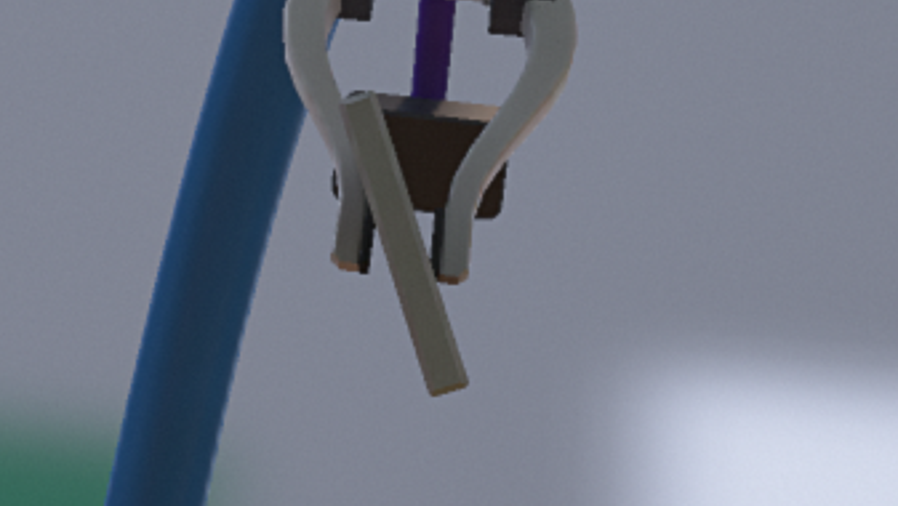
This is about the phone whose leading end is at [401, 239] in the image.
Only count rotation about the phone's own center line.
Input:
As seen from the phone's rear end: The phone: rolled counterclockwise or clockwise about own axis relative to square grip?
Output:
Clockwise

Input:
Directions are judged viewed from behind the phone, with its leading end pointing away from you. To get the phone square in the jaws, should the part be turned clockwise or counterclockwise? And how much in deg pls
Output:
Counterclockwise, 24°
